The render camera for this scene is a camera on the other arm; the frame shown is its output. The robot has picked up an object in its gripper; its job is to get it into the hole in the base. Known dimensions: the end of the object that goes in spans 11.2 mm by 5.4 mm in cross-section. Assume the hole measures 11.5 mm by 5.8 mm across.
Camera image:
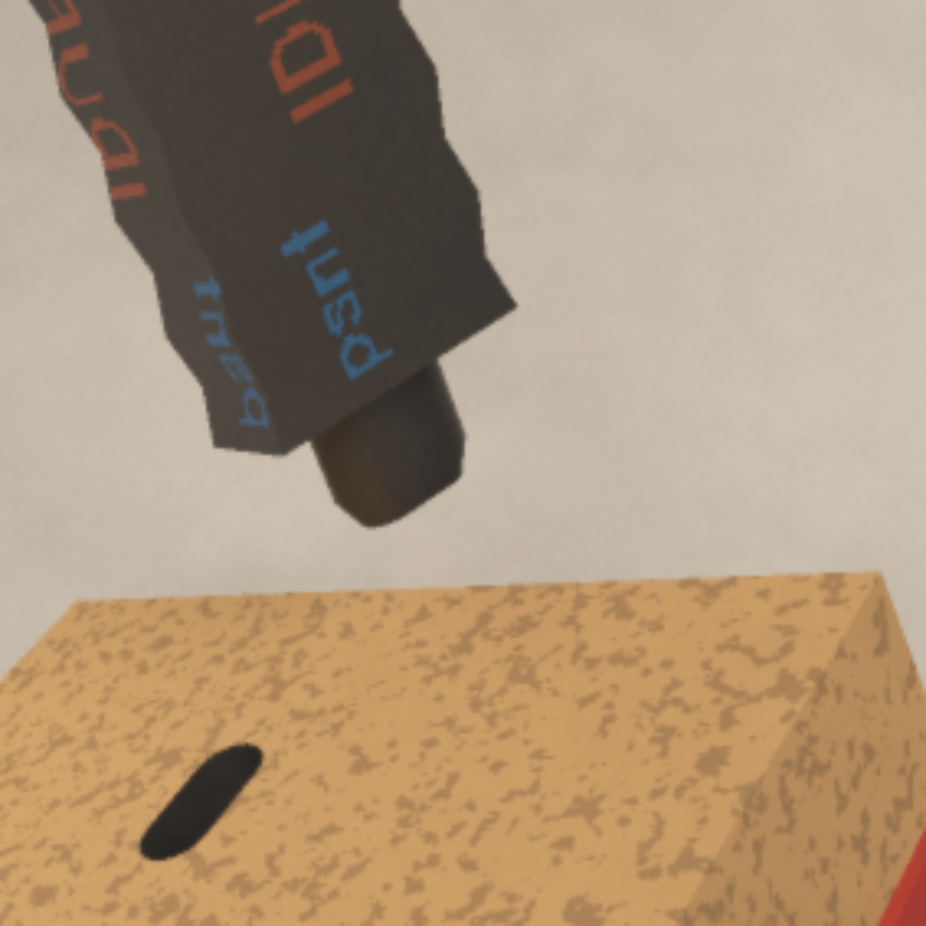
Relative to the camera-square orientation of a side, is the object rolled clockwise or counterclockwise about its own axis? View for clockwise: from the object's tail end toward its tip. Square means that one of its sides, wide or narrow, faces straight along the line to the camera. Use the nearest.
Counterclockwise
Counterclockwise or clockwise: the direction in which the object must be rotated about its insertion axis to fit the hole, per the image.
counterclockwise
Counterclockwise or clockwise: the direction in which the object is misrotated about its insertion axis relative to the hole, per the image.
clockwise
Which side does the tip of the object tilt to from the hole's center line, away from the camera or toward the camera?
Toward
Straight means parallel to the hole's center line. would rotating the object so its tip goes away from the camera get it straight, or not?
yes
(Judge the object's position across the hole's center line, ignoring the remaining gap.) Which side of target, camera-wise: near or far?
Far.
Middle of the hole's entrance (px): [201, 800]
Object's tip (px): [411, 497]
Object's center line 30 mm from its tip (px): [256, 98]
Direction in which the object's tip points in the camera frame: [0.41, 0.83, 0.39]
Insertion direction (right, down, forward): [0.49, 0.76, 0.43]
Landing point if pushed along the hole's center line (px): [439, 553]
